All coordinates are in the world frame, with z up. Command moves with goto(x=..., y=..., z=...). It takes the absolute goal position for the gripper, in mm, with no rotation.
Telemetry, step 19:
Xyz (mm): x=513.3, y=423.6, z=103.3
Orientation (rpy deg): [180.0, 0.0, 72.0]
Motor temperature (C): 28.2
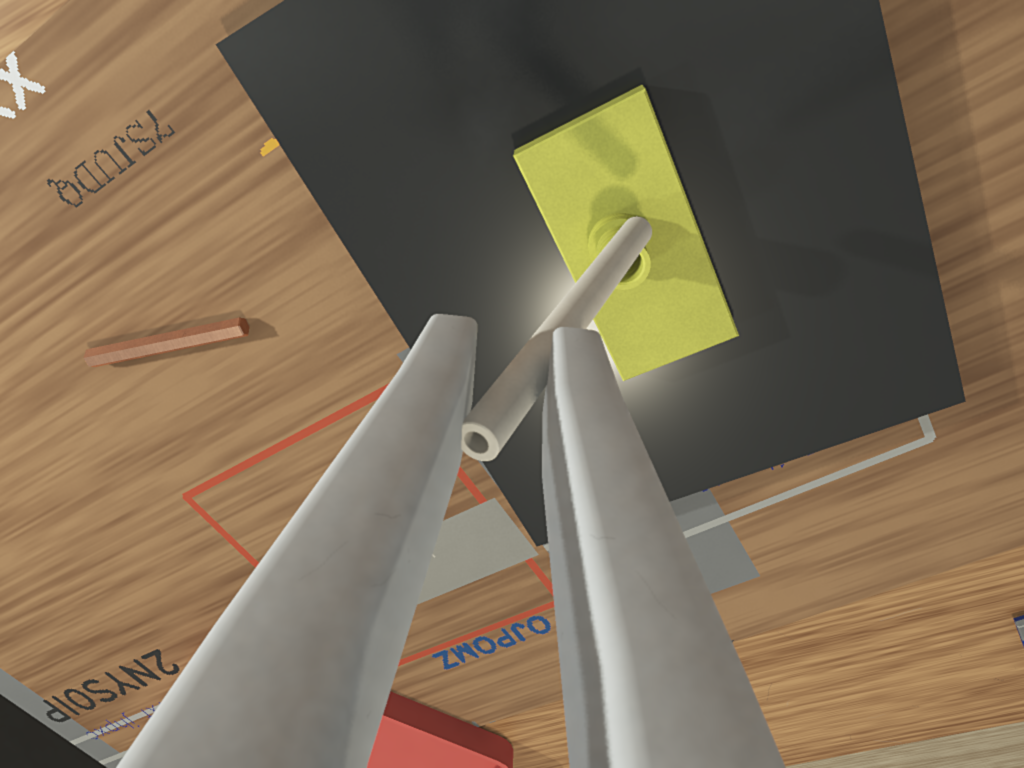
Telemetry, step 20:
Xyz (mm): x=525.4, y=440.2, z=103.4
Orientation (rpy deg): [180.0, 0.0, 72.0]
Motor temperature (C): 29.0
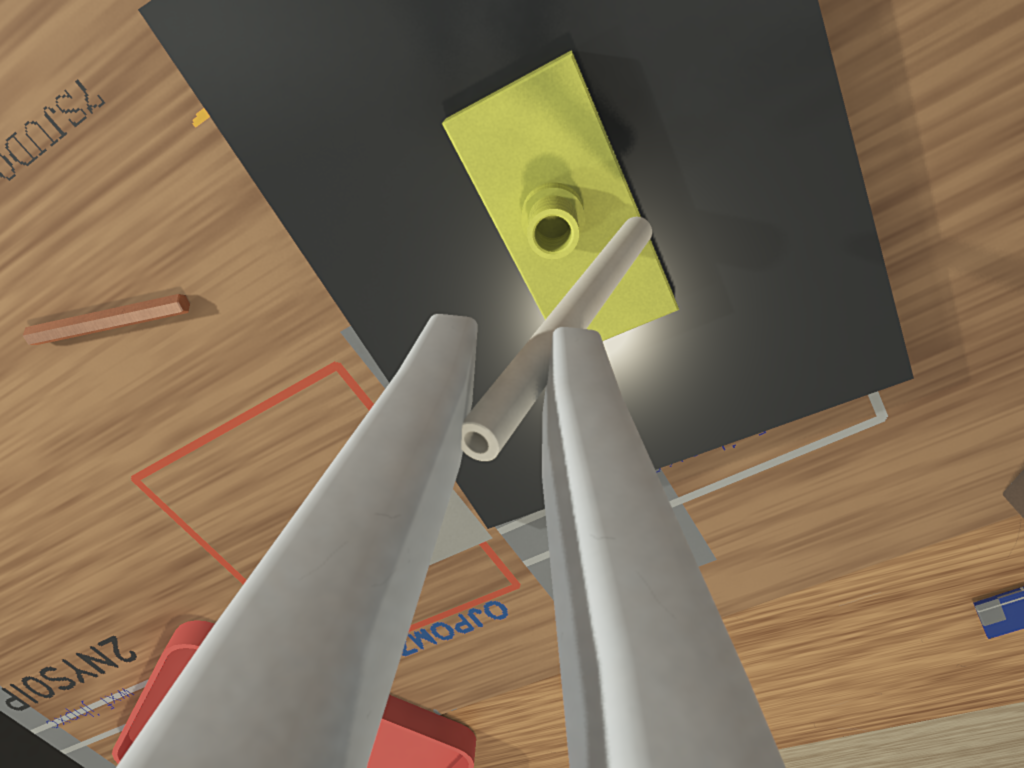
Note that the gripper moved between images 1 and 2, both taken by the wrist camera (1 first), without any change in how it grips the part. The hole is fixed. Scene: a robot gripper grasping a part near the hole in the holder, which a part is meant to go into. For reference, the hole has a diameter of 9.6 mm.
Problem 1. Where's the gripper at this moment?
x=525.4, y=440.2, z=103.4

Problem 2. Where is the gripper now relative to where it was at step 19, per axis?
x=12.1, y=16.6, z=0.1
